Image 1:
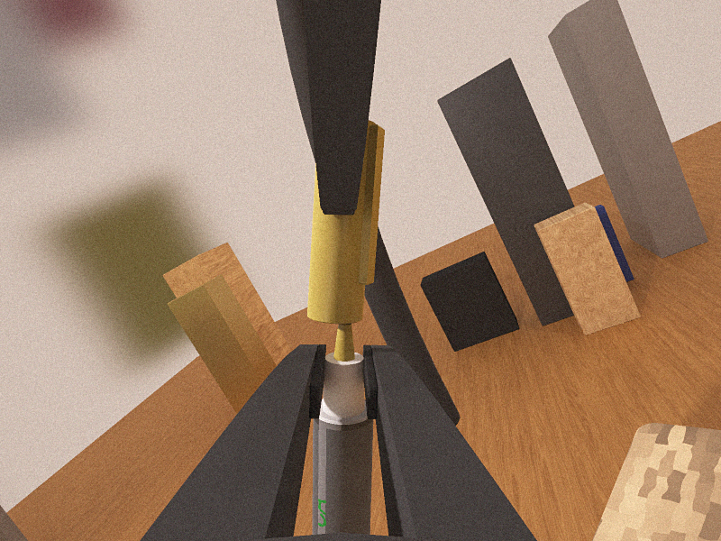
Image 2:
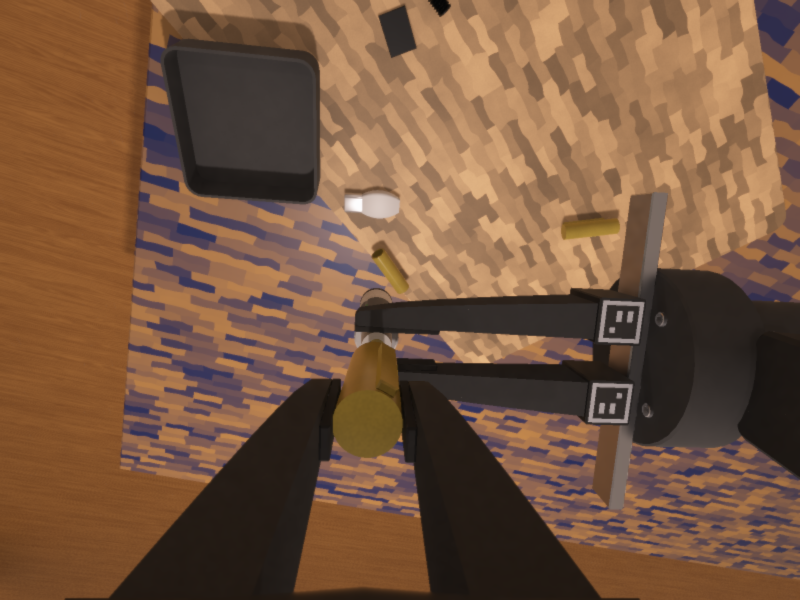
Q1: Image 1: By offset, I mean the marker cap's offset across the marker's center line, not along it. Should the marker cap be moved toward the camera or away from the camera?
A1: toward the camera
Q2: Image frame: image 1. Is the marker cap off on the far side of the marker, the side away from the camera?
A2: Yes
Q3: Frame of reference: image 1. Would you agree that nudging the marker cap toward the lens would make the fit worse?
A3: No
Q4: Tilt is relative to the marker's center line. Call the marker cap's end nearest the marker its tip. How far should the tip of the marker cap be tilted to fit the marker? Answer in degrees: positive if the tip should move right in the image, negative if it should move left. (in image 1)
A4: +3°
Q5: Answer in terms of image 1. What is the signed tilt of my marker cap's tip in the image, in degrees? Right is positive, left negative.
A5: -3°
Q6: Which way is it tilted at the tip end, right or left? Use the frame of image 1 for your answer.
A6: left
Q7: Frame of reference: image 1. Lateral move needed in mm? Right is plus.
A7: 2.9 mm
